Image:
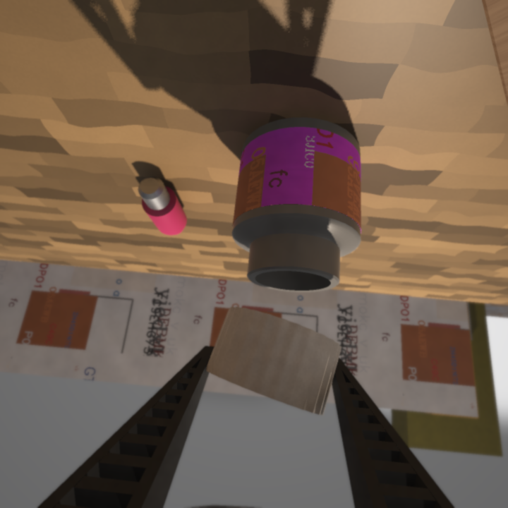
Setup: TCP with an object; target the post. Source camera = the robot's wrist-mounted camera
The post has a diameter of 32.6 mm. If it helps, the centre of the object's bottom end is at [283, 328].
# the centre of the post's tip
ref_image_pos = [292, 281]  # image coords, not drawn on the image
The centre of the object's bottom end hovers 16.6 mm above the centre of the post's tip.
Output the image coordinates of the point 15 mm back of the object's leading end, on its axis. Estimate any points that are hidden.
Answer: [269, 372]
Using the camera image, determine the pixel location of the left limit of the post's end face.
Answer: [248, 278]
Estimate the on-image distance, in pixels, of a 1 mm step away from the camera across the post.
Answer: 0.7
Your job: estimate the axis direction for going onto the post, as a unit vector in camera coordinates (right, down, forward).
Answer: [0.09, -0.95, 0.31]
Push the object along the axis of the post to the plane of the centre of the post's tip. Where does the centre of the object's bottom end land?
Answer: [286, 281]
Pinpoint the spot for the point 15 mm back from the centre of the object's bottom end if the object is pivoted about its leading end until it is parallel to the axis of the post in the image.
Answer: [280, 375]
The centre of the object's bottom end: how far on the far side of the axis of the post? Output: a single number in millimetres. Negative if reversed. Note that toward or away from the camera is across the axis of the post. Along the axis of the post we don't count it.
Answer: -0.2
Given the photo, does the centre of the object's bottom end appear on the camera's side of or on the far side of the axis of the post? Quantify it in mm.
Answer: 0.2 mm to the camera's side
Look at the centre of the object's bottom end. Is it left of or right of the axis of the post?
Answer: left
